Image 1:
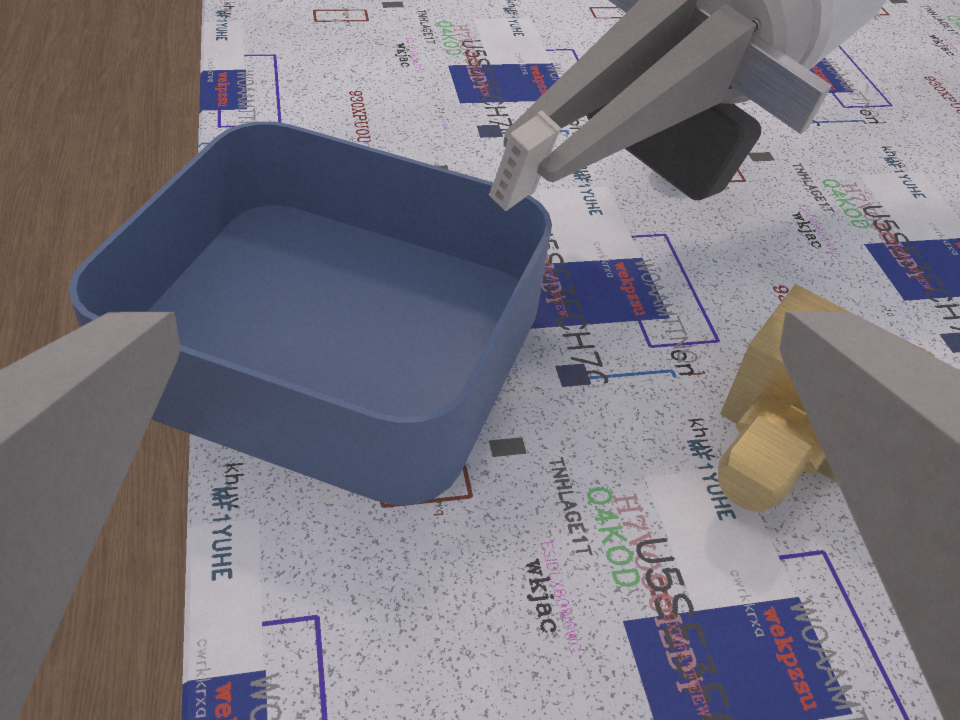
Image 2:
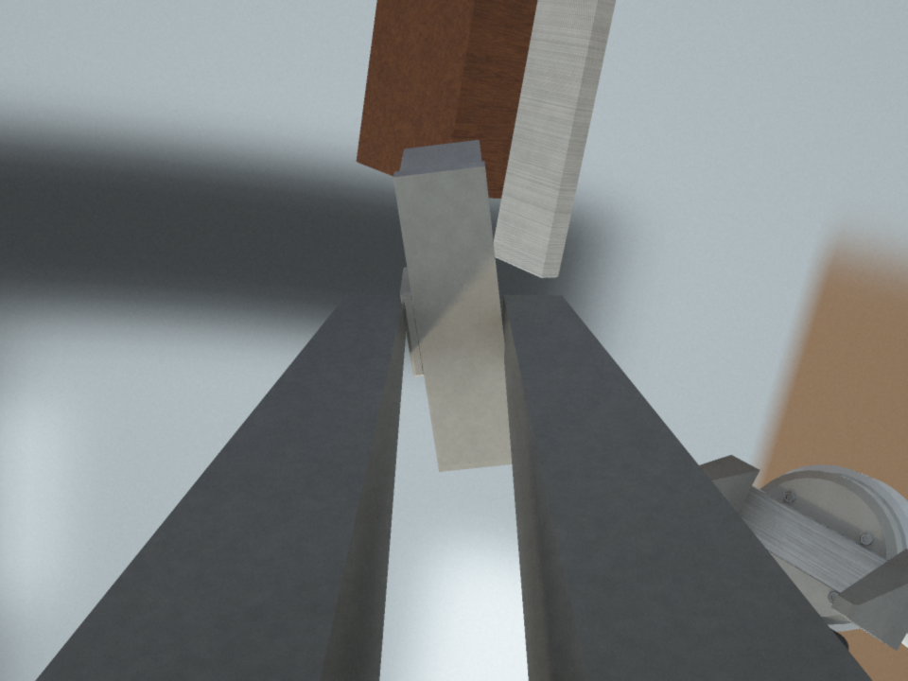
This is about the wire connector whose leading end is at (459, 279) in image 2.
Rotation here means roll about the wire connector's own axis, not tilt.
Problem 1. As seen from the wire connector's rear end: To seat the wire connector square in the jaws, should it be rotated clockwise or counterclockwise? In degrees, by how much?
7° clockwise
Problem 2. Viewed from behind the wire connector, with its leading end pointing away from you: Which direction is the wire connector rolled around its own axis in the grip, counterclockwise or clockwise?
counterclockwise
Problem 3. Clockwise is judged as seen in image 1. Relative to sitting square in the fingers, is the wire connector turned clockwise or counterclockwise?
clockwise
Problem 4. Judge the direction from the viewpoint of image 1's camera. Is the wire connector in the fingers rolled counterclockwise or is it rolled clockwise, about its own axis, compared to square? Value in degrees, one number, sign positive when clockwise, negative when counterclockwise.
7
